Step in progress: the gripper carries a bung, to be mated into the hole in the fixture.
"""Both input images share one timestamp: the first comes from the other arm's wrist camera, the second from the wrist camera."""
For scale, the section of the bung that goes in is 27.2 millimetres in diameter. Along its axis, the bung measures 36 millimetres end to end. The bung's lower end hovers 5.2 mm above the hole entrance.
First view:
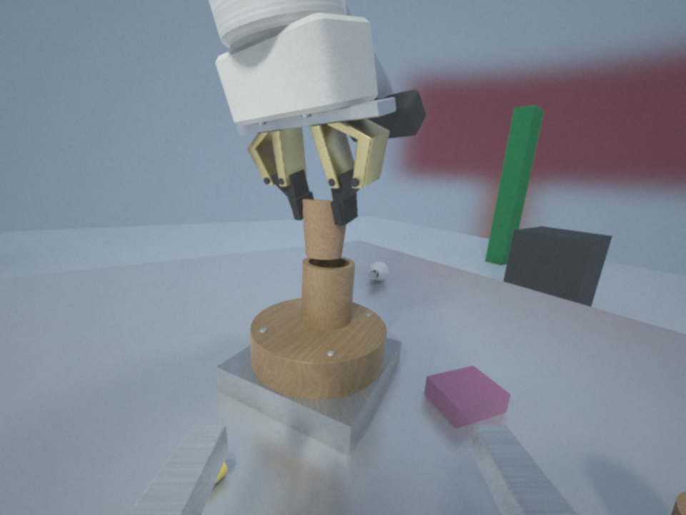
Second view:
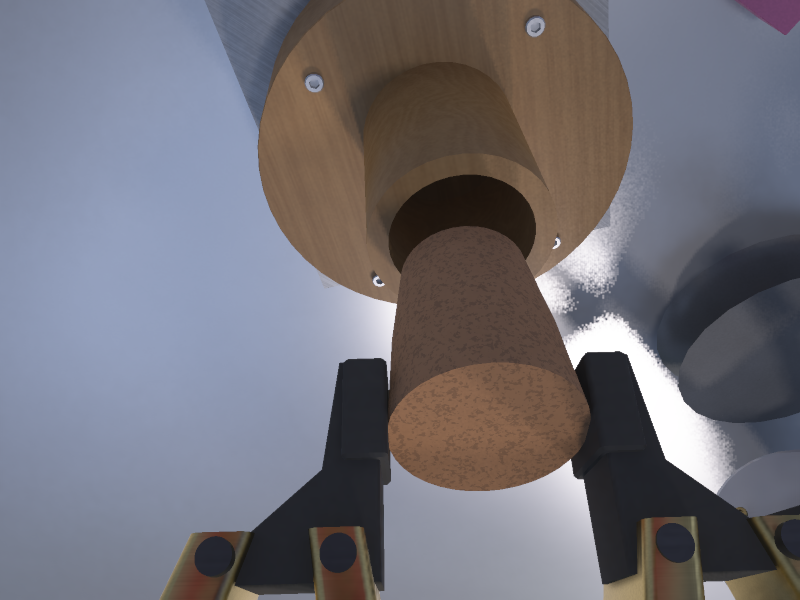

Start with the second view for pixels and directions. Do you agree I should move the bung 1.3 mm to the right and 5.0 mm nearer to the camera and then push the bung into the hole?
Yes. It's already straight, so go ahead.
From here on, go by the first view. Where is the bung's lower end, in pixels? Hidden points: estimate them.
[323, 255]
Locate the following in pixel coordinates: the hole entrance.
[328, 262]
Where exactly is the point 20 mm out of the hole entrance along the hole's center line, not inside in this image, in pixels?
[330, 232]
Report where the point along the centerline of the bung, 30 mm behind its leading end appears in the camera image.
[325, 209]
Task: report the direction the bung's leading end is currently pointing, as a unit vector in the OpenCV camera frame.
[-0.05, 0.98, 0.21]
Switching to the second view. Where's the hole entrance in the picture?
[462, 239]
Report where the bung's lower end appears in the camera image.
[463, 279]
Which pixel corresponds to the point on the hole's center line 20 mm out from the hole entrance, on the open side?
[478, 311]
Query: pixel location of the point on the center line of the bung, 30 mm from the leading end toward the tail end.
[483, 402]
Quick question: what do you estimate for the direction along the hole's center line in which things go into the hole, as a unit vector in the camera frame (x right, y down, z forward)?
[-0.06, -0.66, 0.75]
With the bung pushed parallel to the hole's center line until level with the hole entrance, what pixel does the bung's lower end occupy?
[459, 261]
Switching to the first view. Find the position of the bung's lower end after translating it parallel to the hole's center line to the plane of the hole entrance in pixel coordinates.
[323, 263]
